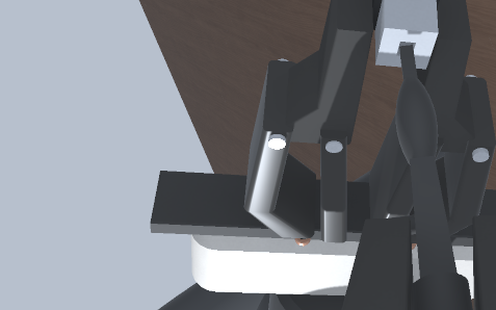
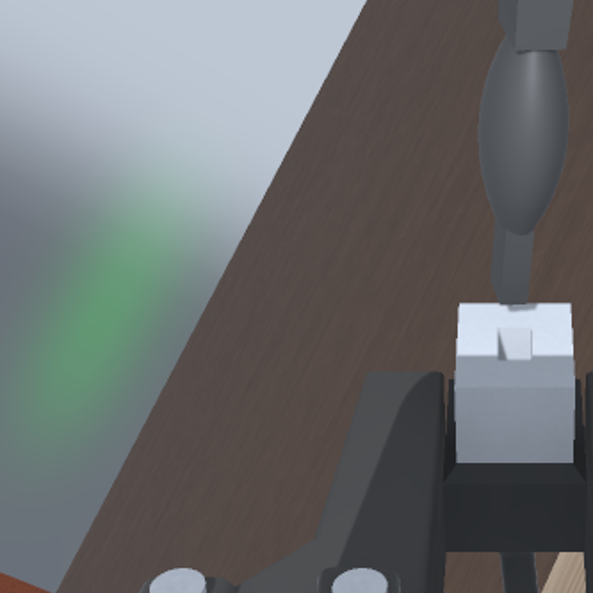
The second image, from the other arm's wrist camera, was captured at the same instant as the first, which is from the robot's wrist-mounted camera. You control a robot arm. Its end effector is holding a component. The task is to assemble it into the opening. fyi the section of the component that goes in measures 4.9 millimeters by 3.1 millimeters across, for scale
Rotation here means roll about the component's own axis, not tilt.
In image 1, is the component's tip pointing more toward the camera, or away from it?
away
